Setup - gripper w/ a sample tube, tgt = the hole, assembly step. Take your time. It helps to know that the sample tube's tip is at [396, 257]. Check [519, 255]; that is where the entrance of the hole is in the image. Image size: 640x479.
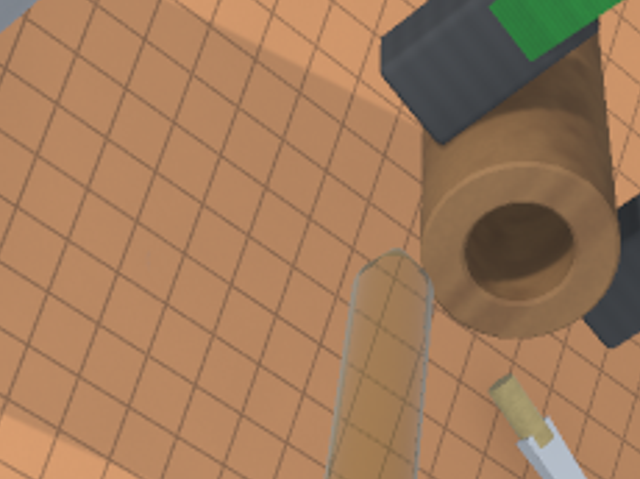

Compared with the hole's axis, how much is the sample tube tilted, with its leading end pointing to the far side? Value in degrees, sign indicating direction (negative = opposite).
3
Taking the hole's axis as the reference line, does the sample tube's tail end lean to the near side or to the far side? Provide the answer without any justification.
Near side
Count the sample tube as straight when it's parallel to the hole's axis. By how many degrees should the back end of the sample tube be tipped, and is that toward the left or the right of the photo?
2°, toward the right.
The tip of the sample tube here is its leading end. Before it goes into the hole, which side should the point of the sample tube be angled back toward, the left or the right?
It should be angled back toward the left.
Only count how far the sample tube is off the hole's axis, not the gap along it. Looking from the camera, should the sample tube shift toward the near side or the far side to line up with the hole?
Far side
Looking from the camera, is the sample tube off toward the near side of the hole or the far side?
Near side
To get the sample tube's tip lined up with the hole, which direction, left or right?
Right
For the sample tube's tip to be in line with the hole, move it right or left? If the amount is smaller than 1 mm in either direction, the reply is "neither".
Right
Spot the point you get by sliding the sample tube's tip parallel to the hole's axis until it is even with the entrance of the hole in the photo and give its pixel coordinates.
[397, 225]
